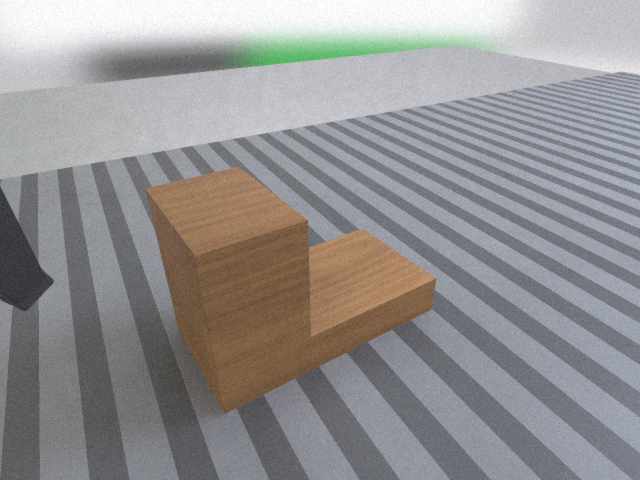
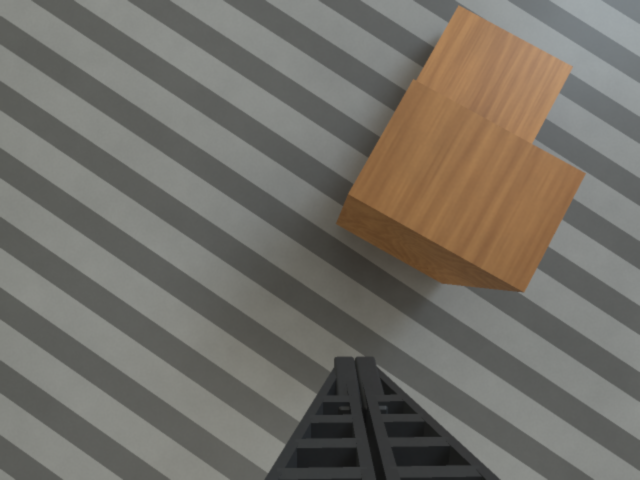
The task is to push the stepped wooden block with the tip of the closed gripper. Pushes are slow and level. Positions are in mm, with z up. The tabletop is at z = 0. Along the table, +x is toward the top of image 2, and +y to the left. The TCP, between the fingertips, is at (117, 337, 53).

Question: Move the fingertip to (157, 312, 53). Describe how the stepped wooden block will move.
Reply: It slides along with almost no turn.

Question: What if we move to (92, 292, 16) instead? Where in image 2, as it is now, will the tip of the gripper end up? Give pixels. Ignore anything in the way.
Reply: (468, 416)

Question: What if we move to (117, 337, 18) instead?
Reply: (344, 347)
